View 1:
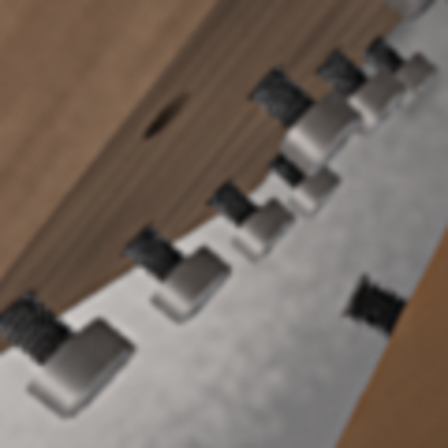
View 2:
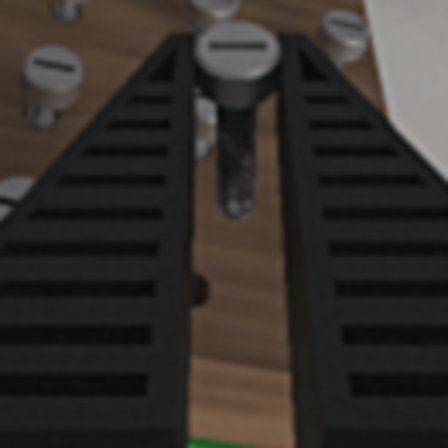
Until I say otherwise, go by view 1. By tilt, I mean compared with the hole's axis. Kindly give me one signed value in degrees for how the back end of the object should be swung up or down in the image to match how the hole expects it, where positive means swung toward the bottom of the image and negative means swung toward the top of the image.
+15°

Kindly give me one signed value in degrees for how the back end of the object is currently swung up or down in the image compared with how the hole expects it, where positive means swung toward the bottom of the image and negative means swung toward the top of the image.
-15°

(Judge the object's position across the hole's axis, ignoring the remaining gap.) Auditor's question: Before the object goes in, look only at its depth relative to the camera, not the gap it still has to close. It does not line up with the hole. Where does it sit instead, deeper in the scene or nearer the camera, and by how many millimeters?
Nearer the camera, 4 mm

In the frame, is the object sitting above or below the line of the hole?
Below

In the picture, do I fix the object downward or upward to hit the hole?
Fix it upward in the picture.
